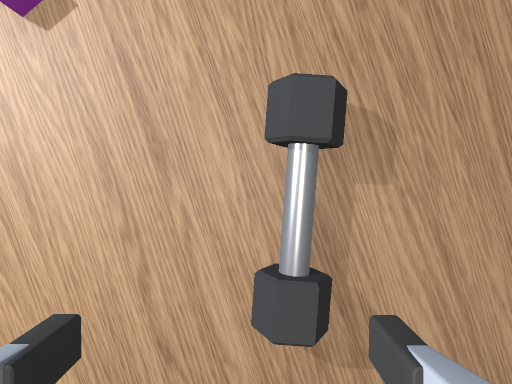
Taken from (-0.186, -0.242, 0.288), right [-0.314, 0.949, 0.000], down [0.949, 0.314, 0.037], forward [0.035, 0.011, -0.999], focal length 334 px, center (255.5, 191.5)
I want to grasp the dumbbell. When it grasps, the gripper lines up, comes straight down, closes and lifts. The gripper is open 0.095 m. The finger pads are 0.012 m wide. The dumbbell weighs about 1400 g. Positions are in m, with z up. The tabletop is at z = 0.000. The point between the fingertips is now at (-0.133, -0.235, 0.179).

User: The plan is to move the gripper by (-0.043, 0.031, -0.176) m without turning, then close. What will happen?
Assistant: It's held firmly, and lifts cleanly.
